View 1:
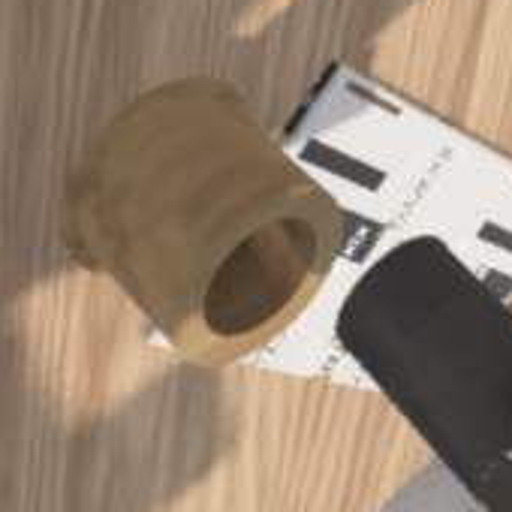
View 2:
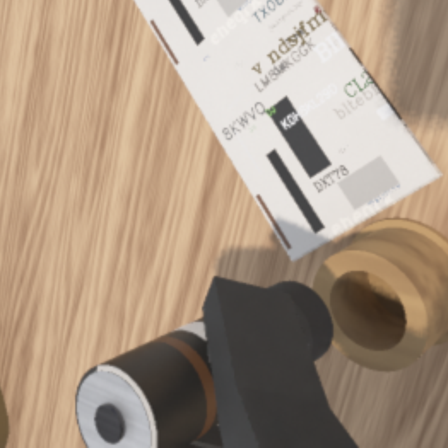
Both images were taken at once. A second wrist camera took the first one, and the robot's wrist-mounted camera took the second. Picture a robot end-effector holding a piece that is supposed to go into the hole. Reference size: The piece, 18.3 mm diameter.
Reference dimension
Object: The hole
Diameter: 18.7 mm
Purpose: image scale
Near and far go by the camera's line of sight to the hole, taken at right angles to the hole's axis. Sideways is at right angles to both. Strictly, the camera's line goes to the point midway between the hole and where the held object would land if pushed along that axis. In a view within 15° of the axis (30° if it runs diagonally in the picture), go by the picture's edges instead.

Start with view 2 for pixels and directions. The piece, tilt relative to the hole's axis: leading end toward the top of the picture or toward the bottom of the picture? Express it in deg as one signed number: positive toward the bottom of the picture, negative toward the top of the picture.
+2
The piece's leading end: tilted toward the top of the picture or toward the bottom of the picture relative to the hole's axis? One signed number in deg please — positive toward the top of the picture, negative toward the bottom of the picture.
-2
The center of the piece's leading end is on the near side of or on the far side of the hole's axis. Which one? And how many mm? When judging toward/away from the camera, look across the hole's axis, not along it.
Far side, 8.5 mm
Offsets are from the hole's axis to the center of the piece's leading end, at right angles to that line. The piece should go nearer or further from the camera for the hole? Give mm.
Nearer, 8.5 mm.
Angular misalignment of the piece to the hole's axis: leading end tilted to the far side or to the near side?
Far side
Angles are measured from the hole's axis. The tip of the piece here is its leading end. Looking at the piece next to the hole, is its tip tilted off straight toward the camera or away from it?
Its tip is tilted off away from the camera.
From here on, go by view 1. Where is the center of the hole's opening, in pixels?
(261, 277)
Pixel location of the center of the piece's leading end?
(389, 288)
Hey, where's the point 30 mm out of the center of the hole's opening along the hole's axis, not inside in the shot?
(416, 433)
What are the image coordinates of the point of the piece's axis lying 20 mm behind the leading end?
(495, 403)
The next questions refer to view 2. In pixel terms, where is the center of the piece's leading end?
(296, 320)
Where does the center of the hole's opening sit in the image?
(366, 310)
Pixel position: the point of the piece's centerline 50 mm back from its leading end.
(166, 392)
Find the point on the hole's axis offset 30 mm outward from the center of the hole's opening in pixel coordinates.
(301, 357)
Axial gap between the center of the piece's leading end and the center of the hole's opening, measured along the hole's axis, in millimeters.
13.2 mm
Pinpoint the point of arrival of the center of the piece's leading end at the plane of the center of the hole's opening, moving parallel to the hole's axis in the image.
(324, 302)
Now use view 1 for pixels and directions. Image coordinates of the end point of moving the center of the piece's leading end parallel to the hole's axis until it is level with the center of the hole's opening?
(323, 228)
